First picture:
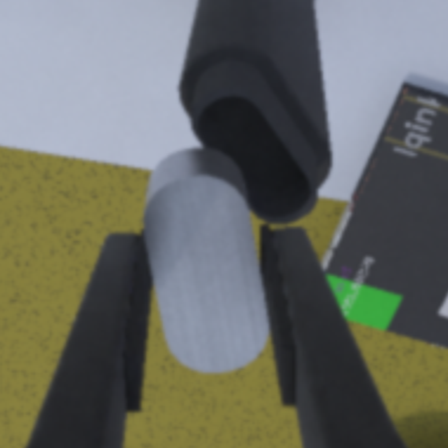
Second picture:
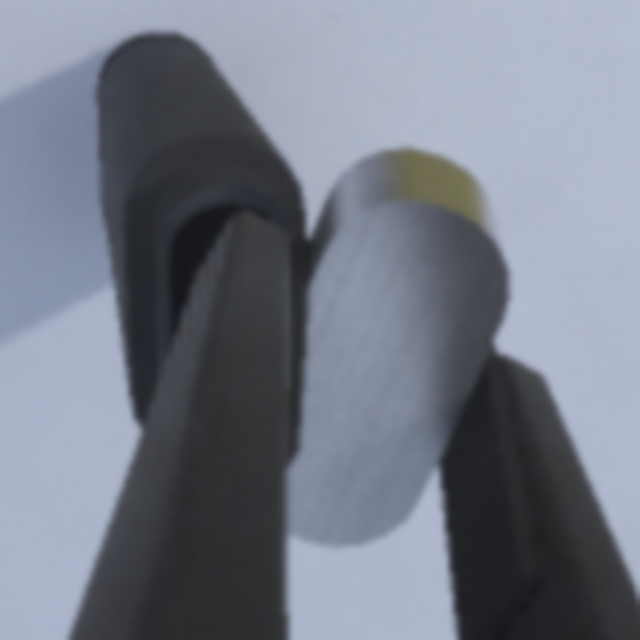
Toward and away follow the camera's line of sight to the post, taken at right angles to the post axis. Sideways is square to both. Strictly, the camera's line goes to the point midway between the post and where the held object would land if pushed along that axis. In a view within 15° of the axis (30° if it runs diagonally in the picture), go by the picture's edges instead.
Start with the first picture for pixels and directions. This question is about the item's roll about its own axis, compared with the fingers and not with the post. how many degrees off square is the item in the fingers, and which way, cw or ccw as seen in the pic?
8° ccw

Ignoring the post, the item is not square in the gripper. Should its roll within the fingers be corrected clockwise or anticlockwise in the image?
Clockwise

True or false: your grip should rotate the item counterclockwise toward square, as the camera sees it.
False

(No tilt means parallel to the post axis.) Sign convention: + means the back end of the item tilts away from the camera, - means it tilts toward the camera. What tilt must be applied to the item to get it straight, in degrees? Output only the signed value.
+12

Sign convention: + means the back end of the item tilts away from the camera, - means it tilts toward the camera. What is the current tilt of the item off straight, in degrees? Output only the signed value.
-12

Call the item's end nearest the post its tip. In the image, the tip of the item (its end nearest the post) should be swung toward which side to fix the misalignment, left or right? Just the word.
right

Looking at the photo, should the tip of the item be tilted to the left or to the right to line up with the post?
To the right.

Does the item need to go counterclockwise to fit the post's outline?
Yes

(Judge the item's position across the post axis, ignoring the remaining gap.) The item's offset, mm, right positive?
-8 mm

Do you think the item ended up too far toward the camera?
No
